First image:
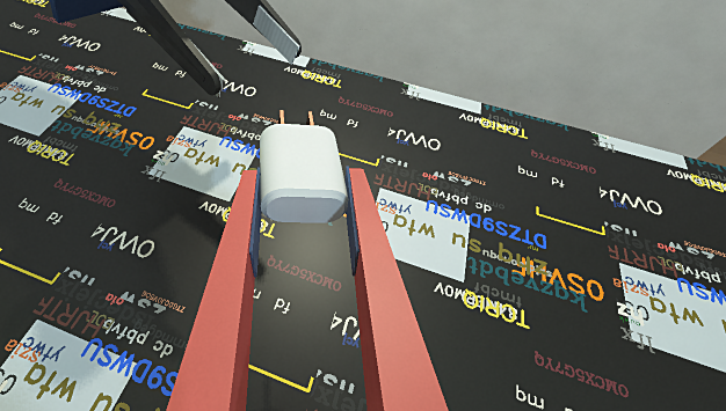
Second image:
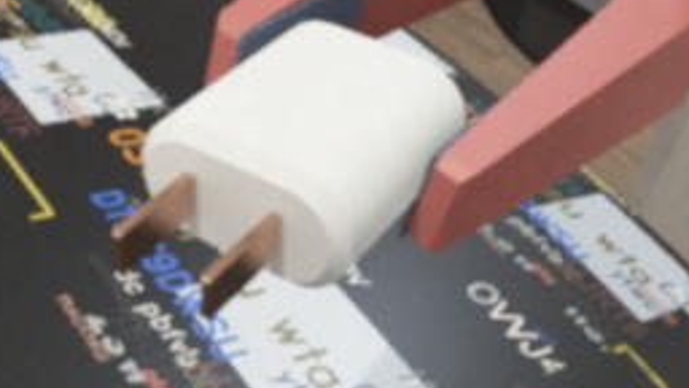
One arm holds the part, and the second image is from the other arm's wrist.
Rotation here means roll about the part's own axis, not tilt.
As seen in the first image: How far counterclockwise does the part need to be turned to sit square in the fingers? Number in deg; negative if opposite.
9
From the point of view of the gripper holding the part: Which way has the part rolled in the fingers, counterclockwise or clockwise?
clockwise
